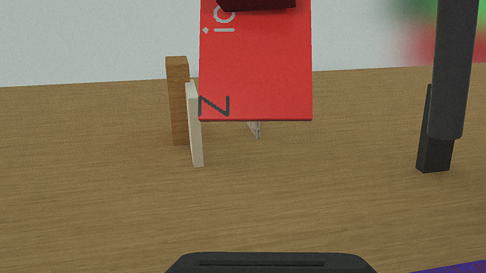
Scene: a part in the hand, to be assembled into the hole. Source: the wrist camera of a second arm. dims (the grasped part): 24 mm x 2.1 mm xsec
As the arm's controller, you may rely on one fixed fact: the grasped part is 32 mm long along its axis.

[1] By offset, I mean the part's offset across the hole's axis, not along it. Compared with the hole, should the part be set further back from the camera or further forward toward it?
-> Further forward
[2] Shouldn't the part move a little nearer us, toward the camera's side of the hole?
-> Yes
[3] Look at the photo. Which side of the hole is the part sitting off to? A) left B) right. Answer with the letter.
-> A
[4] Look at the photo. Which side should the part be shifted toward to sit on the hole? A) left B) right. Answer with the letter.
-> B
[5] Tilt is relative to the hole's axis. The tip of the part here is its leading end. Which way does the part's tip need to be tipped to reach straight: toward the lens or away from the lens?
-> Away from the lens, by 5°.
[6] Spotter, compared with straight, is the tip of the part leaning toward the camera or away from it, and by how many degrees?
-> Toward the camera, 5°
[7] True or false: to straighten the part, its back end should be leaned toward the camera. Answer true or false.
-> true
